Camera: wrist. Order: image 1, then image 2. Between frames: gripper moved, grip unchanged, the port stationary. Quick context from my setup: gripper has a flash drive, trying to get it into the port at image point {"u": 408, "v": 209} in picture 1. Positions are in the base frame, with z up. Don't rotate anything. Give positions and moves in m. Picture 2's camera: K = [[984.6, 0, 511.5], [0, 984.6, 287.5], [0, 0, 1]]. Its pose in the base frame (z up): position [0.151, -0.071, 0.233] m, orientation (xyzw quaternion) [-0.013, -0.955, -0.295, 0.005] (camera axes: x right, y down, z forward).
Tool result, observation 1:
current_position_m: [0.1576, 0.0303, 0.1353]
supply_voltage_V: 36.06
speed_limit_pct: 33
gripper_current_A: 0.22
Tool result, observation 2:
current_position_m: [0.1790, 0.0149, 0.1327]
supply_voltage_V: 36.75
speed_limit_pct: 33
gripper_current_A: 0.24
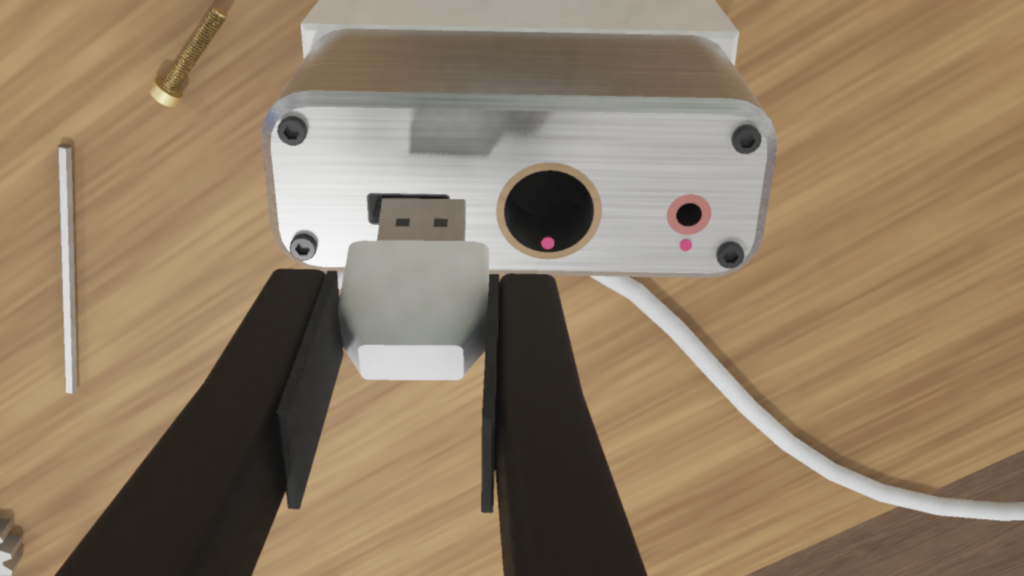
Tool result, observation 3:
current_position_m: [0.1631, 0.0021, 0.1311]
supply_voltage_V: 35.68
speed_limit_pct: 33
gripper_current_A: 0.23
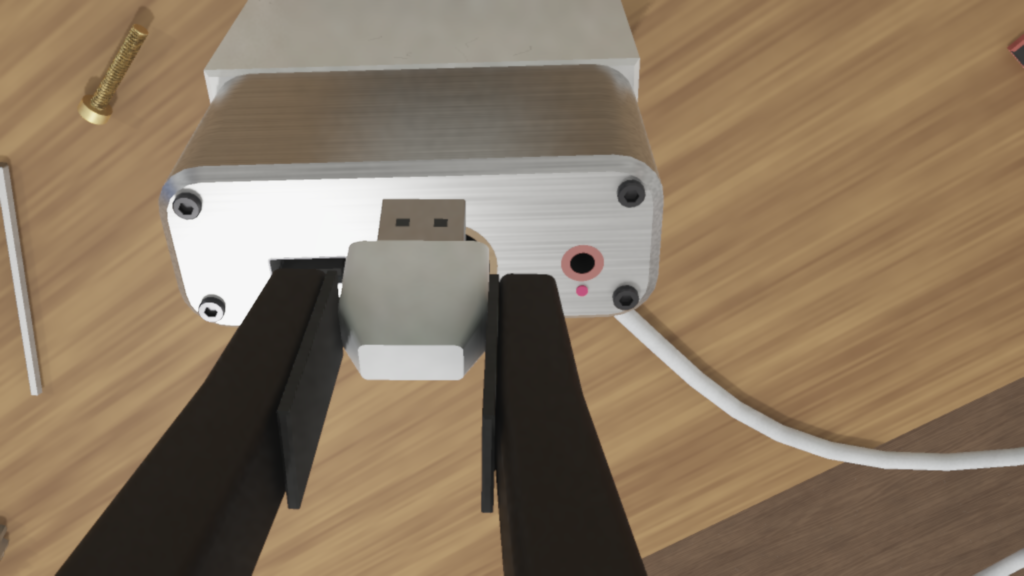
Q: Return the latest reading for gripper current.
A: 0.23 A
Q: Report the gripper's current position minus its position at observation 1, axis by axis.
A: [0.0055, -0.0282, -0.0042]
